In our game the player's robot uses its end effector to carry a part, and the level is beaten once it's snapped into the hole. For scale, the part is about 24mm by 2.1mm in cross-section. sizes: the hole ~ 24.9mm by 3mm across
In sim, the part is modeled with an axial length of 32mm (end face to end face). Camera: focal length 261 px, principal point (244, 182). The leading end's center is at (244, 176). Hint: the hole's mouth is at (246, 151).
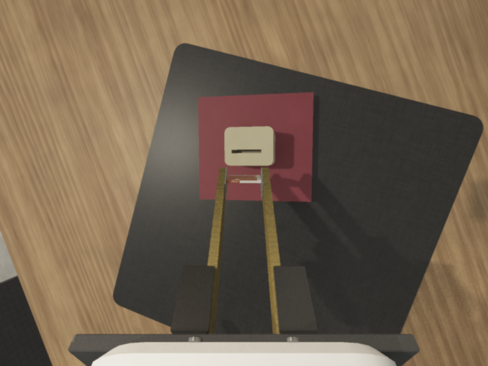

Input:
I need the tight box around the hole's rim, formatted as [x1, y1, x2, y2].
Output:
[231, 149, 261, 153]
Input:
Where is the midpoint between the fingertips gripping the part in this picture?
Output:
(244, 175)
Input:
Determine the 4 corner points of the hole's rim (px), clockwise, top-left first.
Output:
(231, 149), (261, 149), (261, 153), (231, 153)
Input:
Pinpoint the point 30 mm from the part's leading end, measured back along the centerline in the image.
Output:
(243, 181)
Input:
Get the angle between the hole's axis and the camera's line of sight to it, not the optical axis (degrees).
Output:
9 degrees
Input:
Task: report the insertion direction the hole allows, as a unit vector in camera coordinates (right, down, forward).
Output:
[0.16, -0.08, 0.98]
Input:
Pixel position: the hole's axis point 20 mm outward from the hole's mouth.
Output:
(242, 150)
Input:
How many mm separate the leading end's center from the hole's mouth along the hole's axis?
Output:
Hard to tell when looking along the axis: roughly 0 to 14 mm. A look from the side would help.
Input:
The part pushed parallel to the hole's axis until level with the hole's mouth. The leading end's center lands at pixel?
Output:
(246, 175)
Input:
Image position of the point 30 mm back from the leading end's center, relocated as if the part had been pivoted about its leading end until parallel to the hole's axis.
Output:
(237, 178)
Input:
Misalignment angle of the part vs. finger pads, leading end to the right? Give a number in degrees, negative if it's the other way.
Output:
1
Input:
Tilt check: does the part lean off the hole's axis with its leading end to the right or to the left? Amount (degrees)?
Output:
left, 8 degrees
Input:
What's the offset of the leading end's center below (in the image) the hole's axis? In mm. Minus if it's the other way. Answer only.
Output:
20.1
